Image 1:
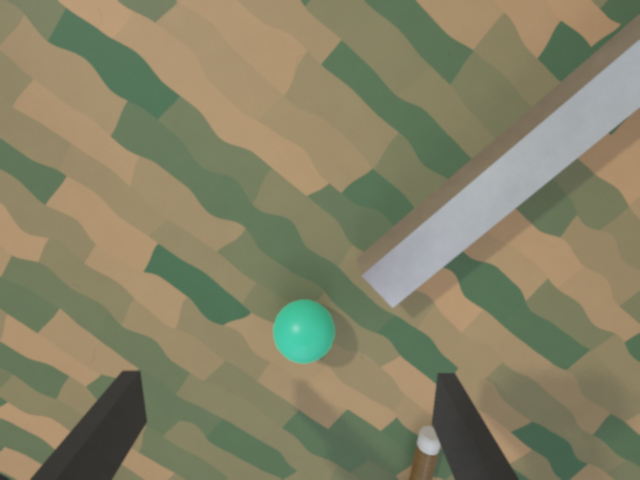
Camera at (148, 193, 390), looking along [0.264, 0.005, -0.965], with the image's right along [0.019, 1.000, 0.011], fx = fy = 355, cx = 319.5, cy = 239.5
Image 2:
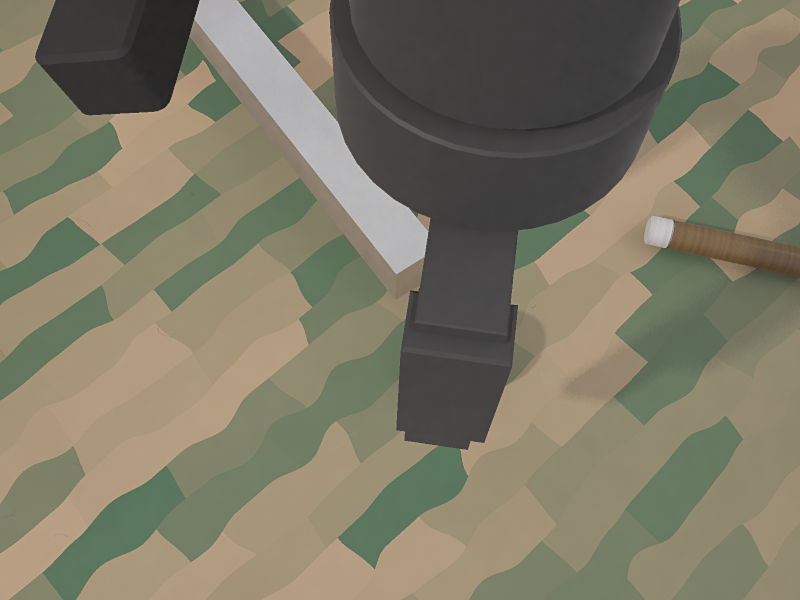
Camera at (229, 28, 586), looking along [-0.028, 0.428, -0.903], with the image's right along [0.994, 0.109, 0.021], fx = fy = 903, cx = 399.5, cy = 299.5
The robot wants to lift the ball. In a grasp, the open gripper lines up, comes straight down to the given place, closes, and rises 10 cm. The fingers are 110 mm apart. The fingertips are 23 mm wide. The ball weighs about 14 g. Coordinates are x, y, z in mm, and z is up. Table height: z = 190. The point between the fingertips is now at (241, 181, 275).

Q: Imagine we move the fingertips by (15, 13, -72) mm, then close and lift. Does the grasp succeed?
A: Yes.

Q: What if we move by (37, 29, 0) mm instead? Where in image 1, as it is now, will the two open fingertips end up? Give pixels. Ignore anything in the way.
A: (229, 469) and (496, 470)

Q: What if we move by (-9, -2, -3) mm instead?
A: (139, 367) and (426, 370)

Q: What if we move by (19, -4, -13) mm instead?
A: (155, 411) and (411, 412)

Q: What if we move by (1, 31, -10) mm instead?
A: (232, 377) and (499, 379)

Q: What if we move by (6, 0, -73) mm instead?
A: (205, 317) and (393, 319)

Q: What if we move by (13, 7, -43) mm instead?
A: (201, 358) and (417, 360)

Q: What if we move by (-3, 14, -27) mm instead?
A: (203, 347) and (445, 349)
